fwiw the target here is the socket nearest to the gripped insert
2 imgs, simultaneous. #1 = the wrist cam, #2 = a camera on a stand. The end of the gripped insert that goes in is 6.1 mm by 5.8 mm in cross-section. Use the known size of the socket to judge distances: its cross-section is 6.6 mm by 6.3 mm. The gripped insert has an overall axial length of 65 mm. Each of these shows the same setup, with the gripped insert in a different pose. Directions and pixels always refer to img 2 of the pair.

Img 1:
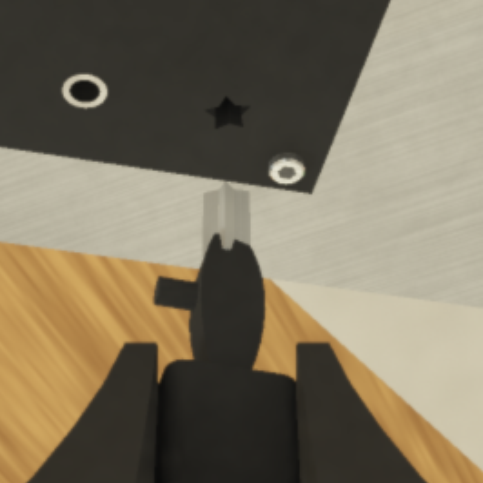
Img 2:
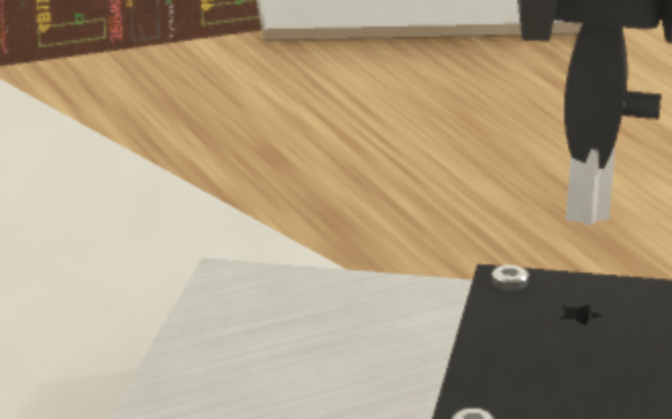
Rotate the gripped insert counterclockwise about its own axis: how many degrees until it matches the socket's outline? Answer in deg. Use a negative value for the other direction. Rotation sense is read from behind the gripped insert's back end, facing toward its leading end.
1
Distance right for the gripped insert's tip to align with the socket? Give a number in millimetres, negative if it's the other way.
-0.1
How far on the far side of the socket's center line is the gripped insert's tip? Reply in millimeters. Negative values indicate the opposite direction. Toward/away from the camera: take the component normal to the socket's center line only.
2.1
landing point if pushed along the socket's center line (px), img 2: (580, 307)
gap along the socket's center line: 13.9 mm

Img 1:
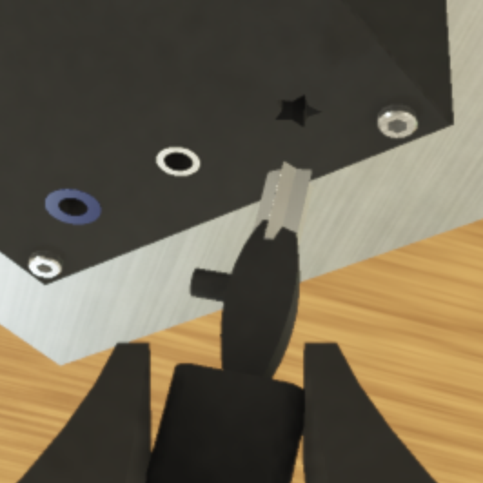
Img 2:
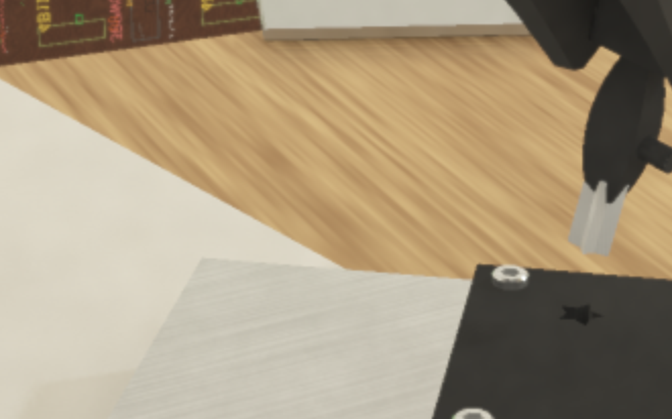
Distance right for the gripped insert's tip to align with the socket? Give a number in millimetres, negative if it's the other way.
-0.9
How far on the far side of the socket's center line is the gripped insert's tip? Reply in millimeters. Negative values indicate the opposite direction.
1.2
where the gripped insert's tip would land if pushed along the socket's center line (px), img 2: (586, 310)
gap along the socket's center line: 9.9 mm
